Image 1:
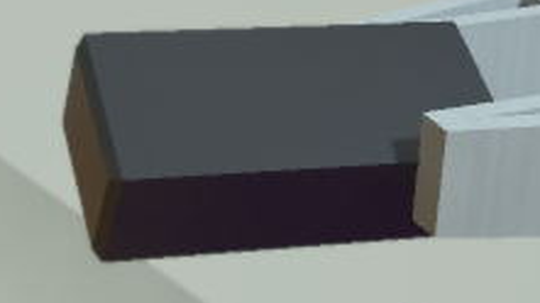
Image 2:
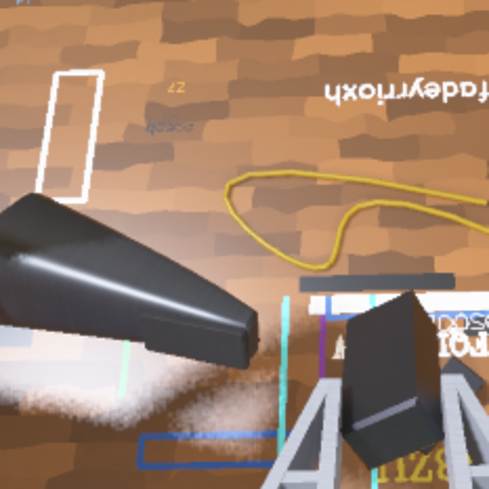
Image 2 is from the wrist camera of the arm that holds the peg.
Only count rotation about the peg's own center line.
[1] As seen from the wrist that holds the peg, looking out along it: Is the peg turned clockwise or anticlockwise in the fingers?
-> Anticlockwise
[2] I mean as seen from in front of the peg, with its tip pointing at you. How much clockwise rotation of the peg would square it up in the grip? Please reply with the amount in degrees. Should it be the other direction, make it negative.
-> -28
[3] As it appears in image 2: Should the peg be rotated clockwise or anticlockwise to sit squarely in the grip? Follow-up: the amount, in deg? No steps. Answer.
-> Clockwise, 28°
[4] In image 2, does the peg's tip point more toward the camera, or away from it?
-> Away
